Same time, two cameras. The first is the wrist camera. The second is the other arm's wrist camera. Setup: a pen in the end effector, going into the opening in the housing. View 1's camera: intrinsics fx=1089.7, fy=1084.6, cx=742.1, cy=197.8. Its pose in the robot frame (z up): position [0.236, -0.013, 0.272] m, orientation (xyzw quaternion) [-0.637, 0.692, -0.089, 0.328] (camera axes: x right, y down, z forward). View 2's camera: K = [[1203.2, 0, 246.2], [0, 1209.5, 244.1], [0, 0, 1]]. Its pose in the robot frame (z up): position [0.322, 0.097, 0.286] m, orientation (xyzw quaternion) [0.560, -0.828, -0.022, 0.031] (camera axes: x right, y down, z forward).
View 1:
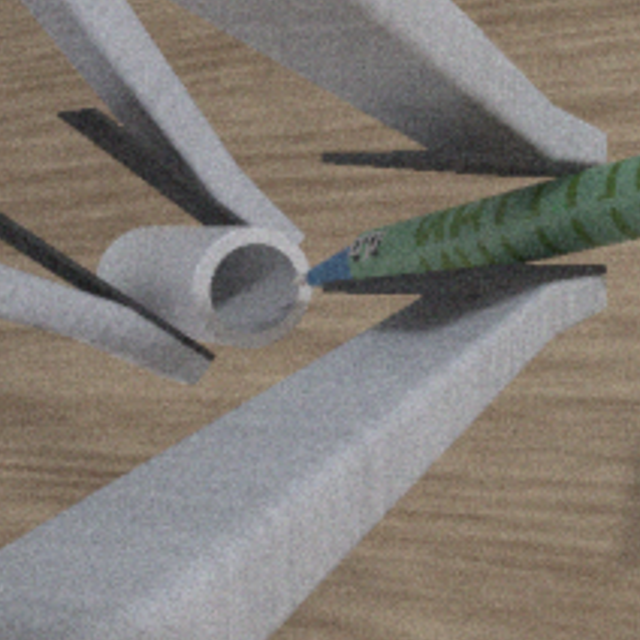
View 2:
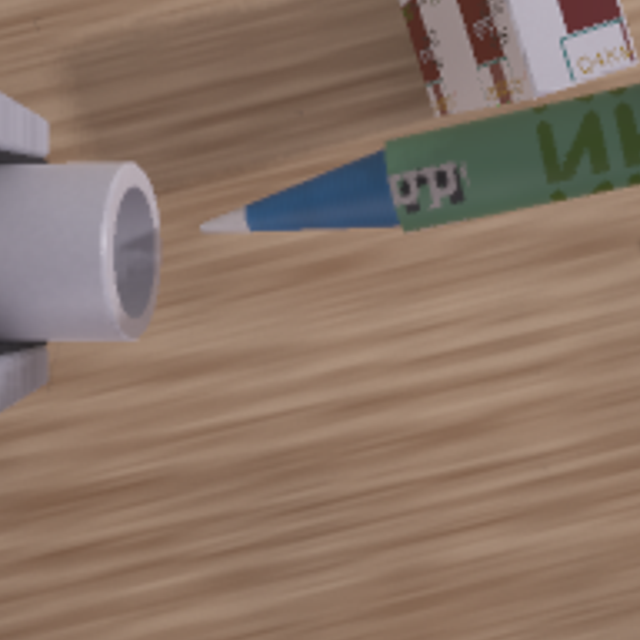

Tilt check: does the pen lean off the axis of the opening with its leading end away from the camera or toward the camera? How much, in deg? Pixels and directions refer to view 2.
2° away

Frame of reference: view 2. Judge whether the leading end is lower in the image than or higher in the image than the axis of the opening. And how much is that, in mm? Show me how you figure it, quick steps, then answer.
Leading end at (201, 228), opening at (135, 252)
Gap along the axis ≈ 6.6 mm
Pushed straight in, it lands at (140, 229)
Its miss has a component of 23.4 px up in the image
Scale that way ≈ 9.69 px/mm
Offset = 23.4 / 9.69 = 2.4 mm
=> 2.4 mm higher

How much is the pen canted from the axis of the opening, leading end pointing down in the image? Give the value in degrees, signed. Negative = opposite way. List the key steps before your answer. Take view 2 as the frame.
Leading end at (201, 228)
30 mm back along its center line: (492, 165)
If it were straight, that would be at (498, 227)
The difference has a component of 61.6 px up in the image
At about 10.35 px/mm, that's 61.6 / 10.35 = 6.0 mm
Its rear end leans asin(6.0 / 30) = 12° that way, so its leading end points down in the image
=> 12

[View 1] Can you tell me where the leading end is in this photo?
(294, 282)

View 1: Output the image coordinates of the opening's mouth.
(255, 287)

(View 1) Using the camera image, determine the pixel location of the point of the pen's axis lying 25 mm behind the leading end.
(397, 257)

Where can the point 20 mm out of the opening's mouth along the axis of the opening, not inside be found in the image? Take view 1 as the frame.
(321, 294)

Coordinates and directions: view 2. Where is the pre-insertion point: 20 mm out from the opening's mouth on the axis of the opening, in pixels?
(327, 252)

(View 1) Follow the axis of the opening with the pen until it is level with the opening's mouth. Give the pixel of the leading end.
(273, 281)
